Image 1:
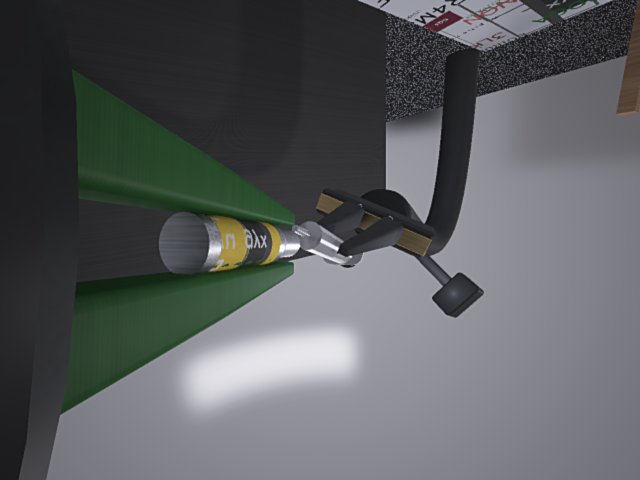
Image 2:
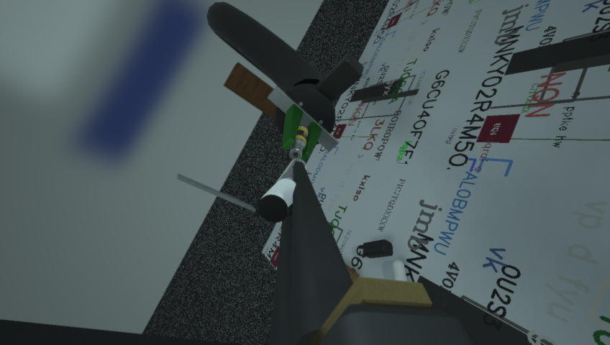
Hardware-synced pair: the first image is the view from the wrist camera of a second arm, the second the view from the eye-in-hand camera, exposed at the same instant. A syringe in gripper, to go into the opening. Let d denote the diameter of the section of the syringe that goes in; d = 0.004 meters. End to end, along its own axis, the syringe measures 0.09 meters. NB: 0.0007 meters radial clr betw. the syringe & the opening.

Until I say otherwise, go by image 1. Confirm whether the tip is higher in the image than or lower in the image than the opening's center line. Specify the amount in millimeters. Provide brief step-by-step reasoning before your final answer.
Tip at (294, 228), opening at (287, 243)
Gap along the axis ≈ 4.9 mm
Pushed straight in, it lands at (290, 227)
Its miss has a component of 15.5 px toward the top of the picture
Scale that way ≈ 2.24 px/mm
Offset = 15.5 / 2.24 = 6.9 mm
=> 6.9 mm higher

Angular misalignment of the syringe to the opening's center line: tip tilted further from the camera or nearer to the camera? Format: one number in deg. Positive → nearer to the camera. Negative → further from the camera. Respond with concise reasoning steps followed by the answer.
Tip at (294, 228)
50 mm back along its center line: (331, 247)
If it were straight, that would be at (326, 232)
The difference has a component of 6.2 px nearer to the camera
At about 1.5 px/mm, that's 6.2 / 1.5 = 4.1 mm
Its back end leans asin(4.1 / 50) = 5° that way, so its tip points further from the camera
=> -5

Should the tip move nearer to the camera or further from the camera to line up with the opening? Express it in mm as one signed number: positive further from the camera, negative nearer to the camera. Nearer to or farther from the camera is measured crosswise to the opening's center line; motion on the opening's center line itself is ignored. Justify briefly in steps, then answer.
Image 1: tip at (294, 228), opening at (287, 243)
Image 2: tip at (301, 160), opening at (295, 154)
Let g be the gap along the axis, d the offset away from image 1's camera, and s the offset downward in image 1
s ≈ -6.9 mm
In image 1 it looks 3.3 mm out along the axis: 0.43 g - 0.9 d - 0.06 s = 3.3
In image 2 it looks 4.2 mm out along the axis: 0.48 g + 0.79 d - 0.37 s = 4.2
Solving: g = 4.9 mm, d = -0.9 mm
=> +0.9

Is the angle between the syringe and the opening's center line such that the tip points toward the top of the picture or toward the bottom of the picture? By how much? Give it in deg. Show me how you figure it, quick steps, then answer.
Tip at (294, 228)
50 mm back along its center line: (331, 247)
If it were straight, that would be at (326, 232)
The difference has a component of 14.6 px toward the bottom of the picture
At about 1.56 px/mm, that's 14.6 / 1.56 = 9.4 mm
Its back end leans asin(9.4 / 50) = 11° that way, so its tip points toward the top of the picture
=> 11 deg up
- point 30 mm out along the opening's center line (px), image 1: (310, 243)
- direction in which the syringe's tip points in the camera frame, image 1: [-0.37, -0.20, -0.91]
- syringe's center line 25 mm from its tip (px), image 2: (295, 170)
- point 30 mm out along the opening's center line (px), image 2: (291, 171)
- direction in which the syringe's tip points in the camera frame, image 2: [0.18, -0.36, 0.91]
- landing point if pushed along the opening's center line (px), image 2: (302, 158)
